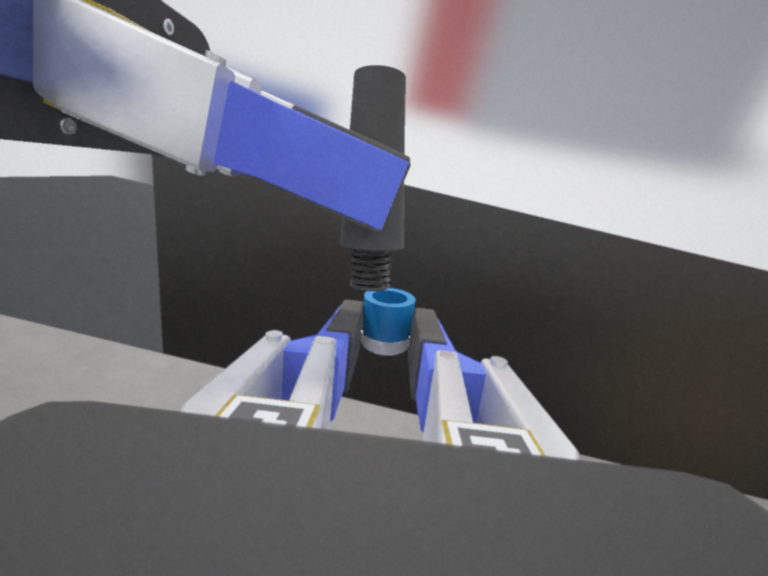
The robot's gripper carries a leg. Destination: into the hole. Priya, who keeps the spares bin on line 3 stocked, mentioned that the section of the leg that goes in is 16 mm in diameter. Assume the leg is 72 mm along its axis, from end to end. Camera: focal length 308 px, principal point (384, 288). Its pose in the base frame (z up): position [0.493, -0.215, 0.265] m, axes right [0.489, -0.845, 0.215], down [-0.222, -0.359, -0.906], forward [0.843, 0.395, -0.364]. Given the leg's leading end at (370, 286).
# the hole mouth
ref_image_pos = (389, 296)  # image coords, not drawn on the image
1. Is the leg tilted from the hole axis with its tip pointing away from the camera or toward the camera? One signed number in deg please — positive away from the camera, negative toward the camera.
-5.1

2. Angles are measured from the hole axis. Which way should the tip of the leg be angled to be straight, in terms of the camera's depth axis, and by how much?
Away from the camera, 5.1°

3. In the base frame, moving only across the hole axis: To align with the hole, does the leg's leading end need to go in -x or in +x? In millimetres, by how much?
+x, 18.7 mm

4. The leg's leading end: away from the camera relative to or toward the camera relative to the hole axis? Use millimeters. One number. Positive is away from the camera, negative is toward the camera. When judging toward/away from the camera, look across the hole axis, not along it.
-16.5

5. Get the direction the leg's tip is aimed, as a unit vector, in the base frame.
[-0.03, -0.20, -0.98]

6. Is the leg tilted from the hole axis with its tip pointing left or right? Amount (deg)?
Right, 2.1°

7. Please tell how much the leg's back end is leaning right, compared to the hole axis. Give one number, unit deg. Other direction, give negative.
-2.1

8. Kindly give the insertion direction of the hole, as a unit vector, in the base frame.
[0.03, -0.13, -0.99]

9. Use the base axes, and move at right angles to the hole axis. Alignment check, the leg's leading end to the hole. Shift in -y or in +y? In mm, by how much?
+y, 0.3 mm

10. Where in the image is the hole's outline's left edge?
(371, 295)

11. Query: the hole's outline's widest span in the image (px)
36 px

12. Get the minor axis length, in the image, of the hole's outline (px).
13 px

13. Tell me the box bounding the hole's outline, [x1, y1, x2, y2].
[371, 290, 407, 303]

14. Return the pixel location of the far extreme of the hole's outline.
(389, 290)

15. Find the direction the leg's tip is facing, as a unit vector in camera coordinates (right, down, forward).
[-0.06, 0.97, 0.25]

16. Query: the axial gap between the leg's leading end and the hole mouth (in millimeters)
10.0 mm

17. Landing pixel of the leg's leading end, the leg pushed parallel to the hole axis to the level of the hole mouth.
(368, 309)
